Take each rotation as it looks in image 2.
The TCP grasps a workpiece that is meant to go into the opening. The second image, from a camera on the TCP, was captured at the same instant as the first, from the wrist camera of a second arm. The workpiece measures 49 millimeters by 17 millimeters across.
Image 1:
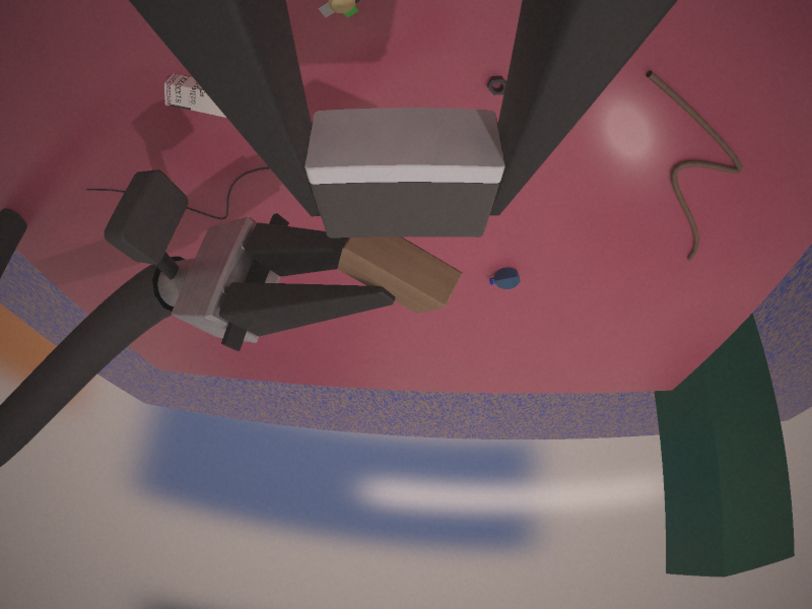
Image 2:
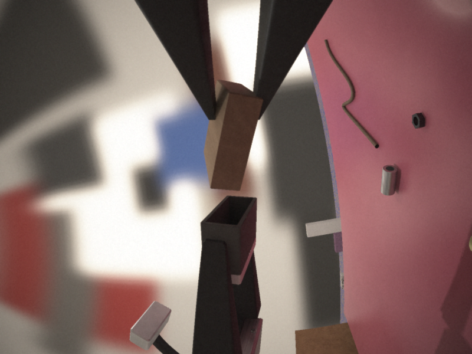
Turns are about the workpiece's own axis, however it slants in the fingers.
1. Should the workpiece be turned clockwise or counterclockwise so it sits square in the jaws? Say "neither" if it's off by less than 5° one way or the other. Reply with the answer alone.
Clockwise

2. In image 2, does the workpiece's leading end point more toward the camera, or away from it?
Away
